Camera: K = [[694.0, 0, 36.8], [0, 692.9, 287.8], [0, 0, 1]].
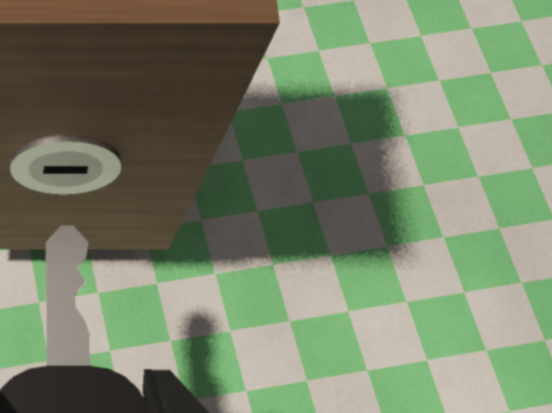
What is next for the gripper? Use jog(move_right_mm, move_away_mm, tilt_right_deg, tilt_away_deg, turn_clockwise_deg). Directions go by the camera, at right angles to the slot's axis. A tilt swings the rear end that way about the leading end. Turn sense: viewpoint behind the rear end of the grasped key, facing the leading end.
jog(-0.1, 0.3, 0, 0, 0)
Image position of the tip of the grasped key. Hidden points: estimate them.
(66, 228)
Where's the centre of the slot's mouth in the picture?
(65, 169)
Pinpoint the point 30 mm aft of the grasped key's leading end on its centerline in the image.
(69, 404)
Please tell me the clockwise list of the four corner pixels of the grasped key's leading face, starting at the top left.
(60, 225), (73, 225), (72, 230), (60, 230)
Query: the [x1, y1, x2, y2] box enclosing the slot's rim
[43, 165, 88, 173]
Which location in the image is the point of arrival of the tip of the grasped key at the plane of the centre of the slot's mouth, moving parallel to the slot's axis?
(65, 169)
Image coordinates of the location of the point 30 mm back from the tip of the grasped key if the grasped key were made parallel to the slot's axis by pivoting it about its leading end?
(69, 404)
